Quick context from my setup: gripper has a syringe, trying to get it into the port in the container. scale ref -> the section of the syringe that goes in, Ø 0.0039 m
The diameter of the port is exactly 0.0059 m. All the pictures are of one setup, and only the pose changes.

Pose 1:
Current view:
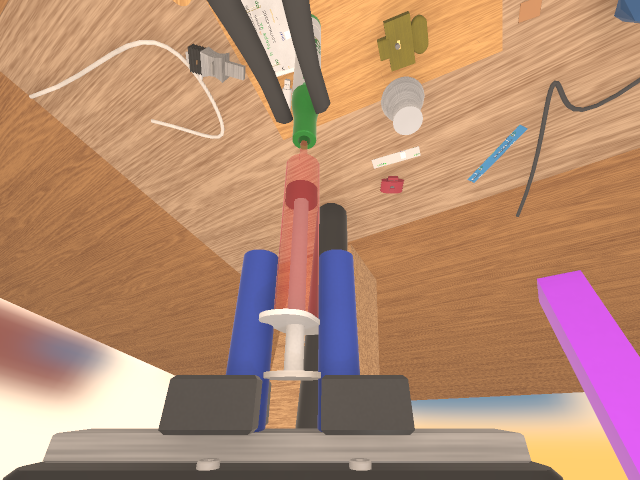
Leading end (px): (304, 143)
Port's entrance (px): (304, 140)
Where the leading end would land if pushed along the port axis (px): (304, 140)
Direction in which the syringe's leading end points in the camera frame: [0.00, -0.87, 0.49]

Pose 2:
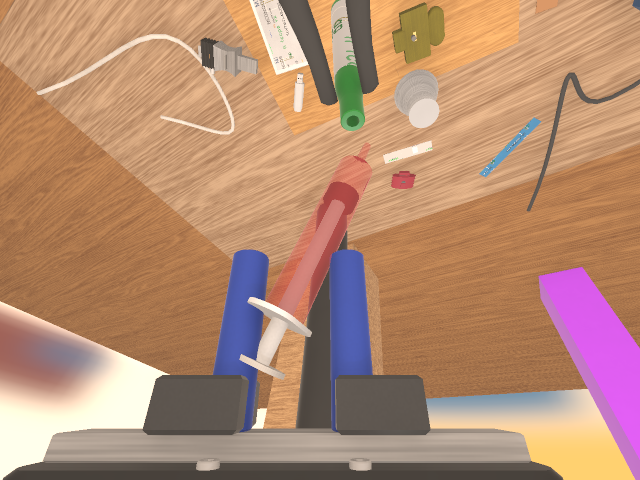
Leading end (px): (367, 145)
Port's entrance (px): (352, 121)
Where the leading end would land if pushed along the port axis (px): (365, 127)
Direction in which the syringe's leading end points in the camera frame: [0.40, -0.82, 0.40]

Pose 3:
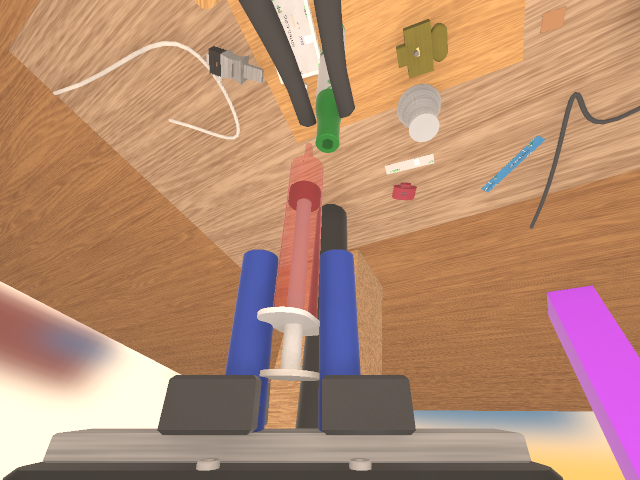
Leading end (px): (309, 145)
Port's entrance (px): (327, 144)
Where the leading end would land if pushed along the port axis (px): (309, 144)
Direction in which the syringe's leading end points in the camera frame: [0.03, -0.86, 0.51]

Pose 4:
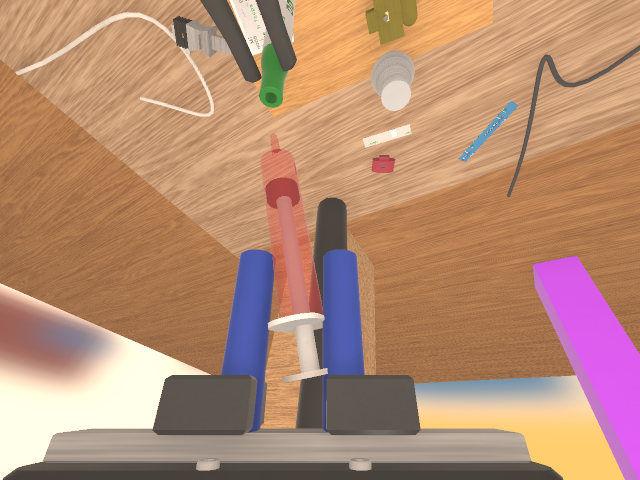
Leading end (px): (273, 136)
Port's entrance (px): (271, 98)
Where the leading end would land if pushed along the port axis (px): (277, 101)
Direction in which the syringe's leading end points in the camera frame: [-0.19, -0.90, 0.40]

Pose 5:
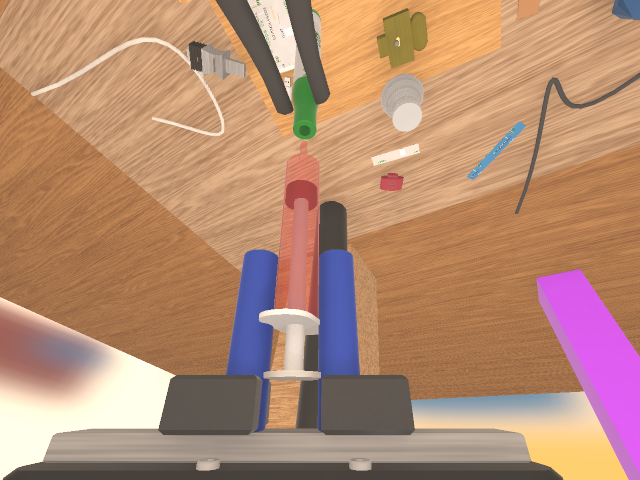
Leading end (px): (304, 143)
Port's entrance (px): (304, 130)
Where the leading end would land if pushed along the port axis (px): (304, 131)
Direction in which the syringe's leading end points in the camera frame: [0.00, -0.87, 0.49]

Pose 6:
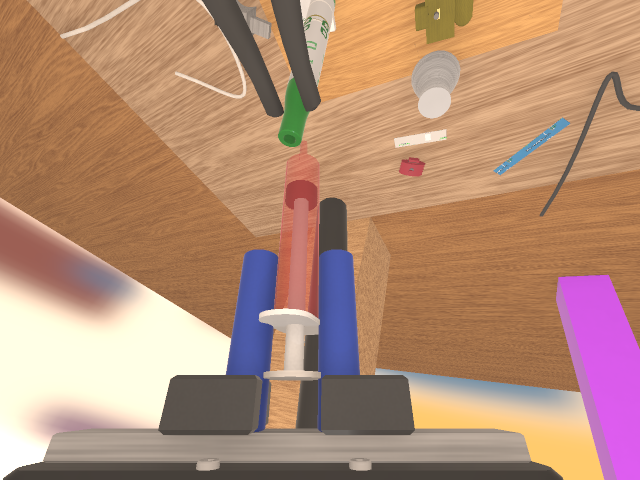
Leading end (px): (304, 143)
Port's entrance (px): (289, 139)
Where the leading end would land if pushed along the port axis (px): (304, 141)
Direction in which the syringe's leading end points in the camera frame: [0.00, -0.87, 0.49]
